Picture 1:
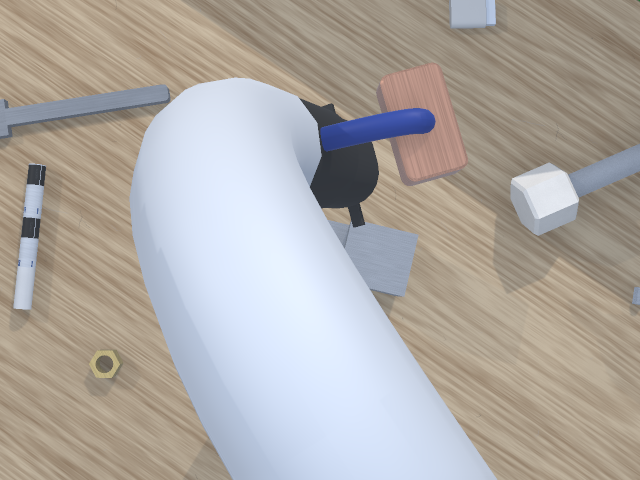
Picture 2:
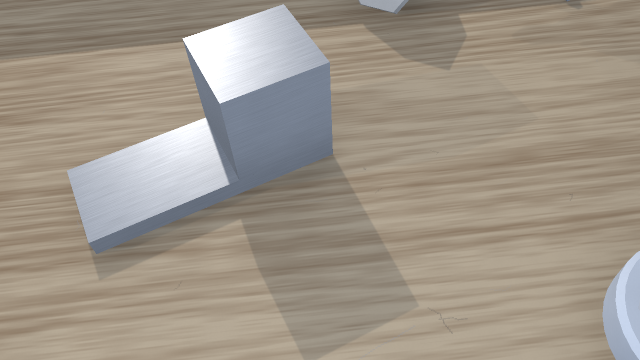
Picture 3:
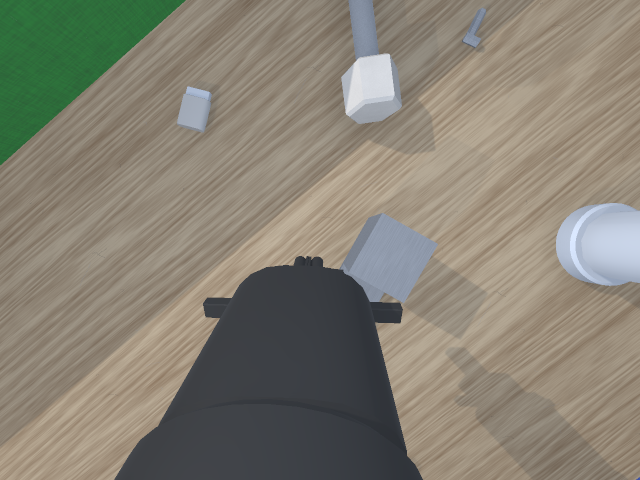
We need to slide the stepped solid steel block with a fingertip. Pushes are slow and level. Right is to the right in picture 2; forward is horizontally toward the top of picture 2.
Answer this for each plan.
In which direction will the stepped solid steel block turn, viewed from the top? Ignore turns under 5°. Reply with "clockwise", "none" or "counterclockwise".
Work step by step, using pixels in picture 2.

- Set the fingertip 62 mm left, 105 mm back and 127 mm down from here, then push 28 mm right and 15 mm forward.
Center of mass: (241, 115)
Path: (47, 224) to (103, 201)
Looking along the push, its line passes 1 mm right of the center of mass.
That leaves almost no lever to turn it.
Answer: none
